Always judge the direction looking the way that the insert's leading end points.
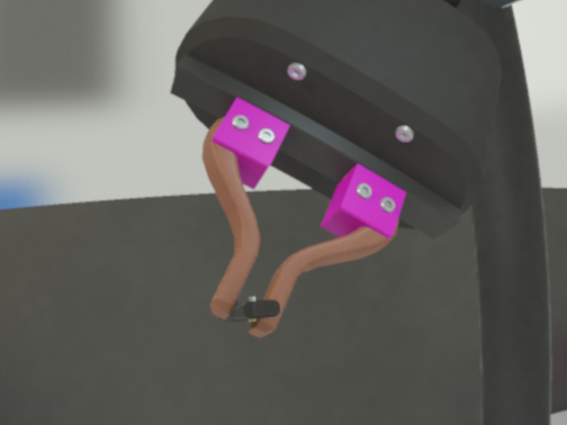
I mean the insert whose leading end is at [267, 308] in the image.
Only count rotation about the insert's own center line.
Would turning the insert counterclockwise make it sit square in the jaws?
Yes
